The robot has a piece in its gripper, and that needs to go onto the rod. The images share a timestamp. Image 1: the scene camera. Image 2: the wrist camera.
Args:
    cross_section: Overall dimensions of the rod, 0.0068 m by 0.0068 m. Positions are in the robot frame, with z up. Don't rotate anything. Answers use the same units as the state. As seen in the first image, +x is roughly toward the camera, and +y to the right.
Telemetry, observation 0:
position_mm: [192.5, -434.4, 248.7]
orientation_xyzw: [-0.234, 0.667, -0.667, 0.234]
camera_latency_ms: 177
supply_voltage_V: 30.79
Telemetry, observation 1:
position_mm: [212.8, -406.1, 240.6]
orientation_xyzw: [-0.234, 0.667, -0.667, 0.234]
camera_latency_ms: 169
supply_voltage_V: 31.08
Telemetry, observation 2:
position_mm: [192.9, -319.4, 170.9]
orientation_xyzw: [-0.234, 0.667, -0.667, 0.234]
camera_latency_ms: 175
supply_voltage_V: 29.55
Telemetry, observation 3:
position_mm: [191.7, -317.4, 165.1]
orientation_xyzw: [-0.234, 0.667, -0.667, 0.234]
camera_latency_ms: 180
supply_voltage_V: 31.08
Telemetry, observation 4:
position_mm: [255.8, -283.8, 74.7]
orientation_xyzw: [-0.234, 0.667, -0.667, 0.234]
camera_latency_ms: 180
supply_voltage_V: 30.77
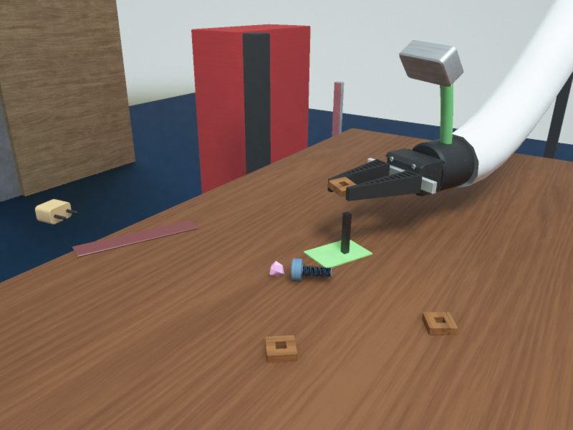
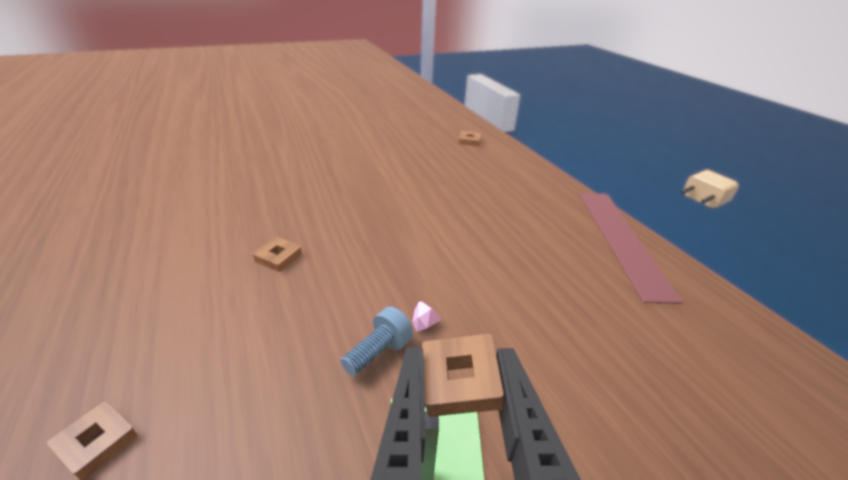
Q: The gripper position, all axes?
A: [255.8, -283.8, 74.7]
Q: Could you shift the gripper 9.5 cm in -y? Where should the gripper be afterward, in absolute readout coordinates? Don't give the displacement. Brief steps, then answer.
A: Now at [255.8, -283.8, 74.7]
Move by [0.0, -95.0, 0.0]
x: 255.8 + 0.0 = 255.8
y: -283.8 - 95.0 = -378.8
z: 74.7 + 0.0 = 74.7
Final answer: [255.8, -378.8, 74.7]
